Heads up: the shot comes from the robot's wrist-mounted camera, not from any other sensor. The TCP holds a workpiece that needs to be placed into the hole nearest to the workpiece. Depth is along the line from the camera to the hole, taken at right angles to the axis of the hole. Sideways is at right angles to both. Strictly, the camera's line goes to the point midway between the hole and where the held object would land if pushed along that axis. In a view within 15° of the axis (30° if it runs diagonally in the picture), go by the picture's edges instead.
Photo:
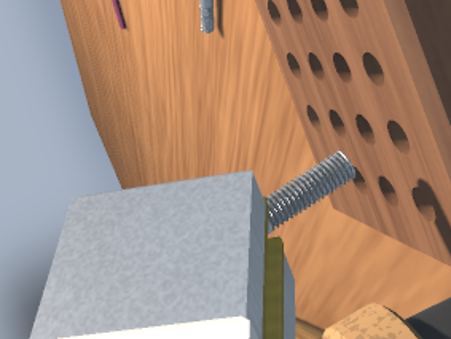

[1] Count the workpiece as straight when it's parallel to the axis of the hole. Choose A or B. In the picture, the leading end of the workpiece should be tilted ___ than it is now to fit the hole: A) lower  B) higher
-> A
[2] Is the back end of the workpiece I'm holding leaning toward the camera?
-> No.
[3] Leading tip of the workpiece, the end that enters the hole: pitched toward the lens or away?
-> Toward the lens
